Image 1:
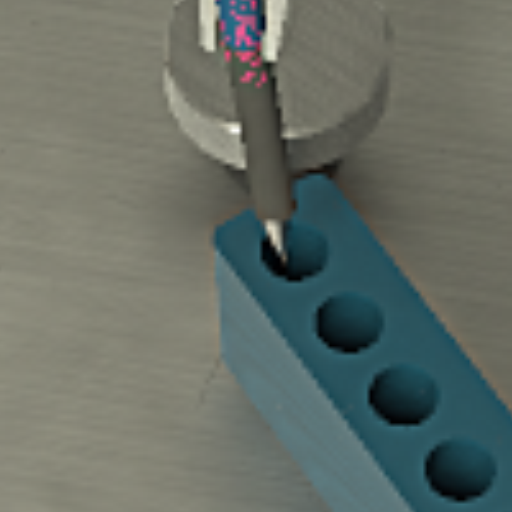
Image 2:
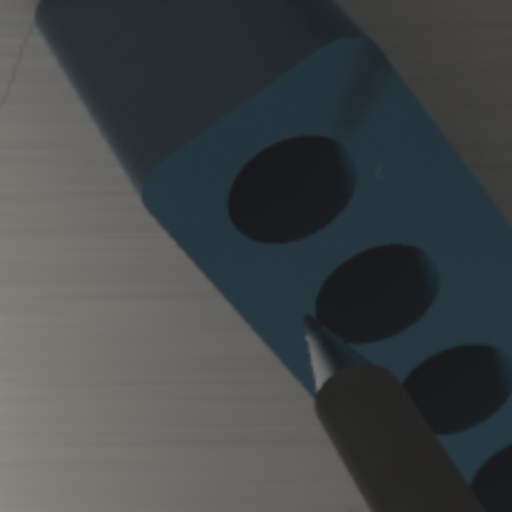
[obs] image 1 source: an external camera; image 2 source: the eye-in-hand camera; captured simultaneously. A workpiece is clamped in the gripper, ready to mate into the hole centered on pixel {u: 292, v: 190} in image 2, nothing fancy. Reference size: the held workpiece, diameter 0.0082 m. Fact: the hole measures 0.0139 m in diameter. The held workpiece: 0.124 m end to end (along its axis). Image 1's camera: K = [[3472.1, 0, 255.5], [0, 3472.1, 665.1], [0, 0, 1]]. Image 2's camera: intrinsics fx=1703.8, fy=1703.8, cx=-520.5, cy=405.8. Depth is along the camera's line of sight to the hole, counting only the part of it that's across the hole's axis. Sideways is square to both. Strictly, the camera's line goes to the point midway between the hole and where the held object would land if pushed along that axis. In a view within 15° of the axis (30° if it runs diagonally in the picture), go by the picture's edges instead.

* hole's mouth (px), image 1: (295, 251)
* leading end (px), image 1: (284, 260)
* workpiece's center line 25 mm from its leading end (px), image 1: (270, 179)
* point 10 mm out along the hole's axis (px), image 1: (294, 224)
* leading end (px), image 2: (307, 317)
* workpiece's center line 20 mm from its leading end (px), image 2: (368, 415)
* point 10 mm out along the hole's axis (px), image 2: (327, 238)
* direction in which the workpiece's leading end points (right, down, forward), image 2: [0.11, -0.53, 0.84]
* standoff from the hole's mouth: 11.2 mm
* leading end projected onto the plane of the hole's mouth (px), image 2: (269, 262)
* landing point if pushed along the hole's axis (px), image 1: (285, 290)

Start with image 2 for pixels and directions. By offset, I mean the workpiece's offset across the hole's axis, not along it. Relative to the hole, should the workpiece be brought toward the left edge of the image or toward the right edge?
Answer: It should be brought toward the right edge.

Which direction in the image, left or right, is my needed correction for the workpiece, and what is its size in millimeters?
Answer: Right, 6.1 mm

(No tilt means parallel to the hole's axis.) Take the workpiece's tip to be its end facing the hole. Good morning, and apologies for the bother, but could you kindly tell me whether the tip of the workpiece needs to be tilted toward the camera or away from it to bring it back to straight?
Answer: Toward

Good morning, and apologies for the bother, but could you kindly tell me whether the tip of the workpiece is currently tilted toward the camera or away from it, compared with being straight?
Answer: Away

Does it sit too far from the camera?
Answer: Yes.

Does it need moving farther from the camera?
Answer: No.

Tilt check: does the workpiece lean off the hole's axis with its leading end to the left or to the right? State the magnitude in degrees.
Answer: 1° right
